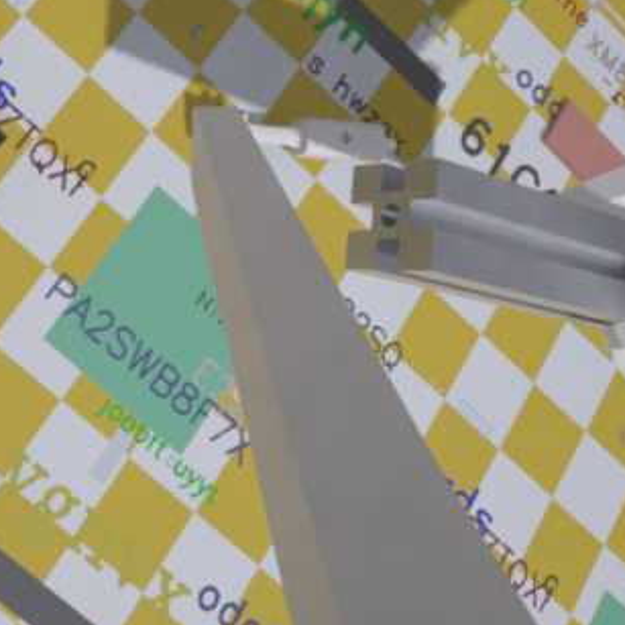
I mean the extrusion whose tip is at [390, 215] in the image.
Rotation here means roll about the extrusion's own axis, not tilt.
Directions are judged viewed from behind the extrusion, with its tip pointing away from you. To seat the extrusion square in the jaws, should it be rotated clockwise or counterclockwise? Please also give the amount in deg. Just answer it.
Clockwise, 28.4°
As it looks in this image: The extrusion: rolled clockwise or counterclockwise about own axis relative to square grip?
Clockwise
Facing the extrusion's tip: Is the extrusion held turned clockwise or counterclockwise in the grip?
Clockwise
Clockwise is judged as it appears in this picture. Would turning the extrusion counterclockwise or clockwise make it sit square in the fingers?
Counterclockwise
